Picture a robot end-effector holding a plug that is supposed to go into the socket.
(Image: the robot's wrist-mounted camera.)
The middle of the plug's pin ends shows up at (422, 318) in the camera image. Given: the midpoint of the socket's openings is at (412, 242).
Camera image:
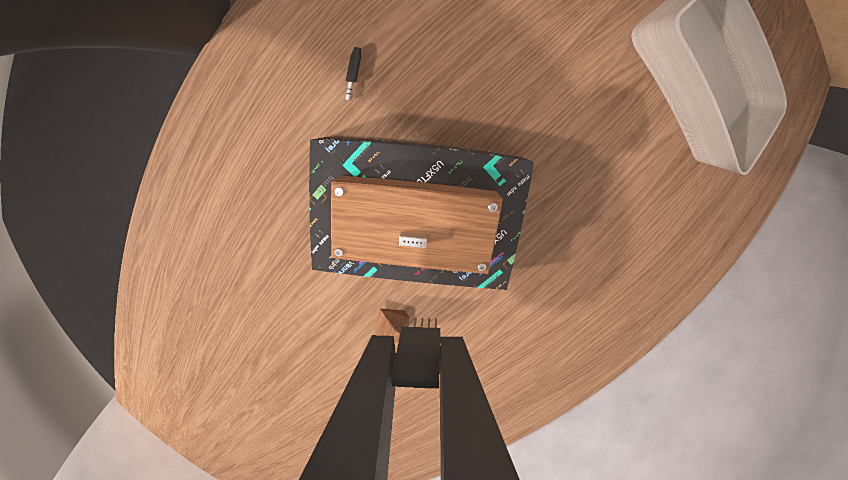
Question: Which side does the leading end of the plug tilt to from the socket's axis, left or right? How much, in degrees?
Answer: 2 deg right
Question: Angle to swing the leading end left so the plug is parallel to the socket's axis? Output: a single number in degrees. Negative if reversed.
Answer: 2
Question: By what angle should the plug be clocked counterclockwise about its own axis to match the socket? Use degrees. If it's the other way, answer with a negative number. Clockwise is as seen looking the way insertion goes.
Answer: -6
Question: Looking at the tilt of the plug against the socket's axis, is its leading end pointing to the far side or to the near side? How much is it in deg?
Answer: 1 deg to the far side
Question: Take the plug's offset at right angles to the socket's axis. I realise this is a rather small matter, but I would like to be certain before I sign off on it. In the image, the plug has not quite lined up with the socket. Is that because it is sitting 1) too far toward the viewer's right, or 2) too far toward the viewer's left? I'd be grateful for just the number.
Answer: 1
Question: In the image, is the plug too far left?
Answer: No
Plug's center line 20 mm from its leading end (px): (418, 354)
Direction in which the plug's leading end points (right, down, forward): [0.06, -0.35, 0.93]
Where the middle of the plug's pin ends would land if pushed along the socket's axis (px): (425, 244)
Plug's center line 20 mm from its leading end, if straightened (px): (421, 355)
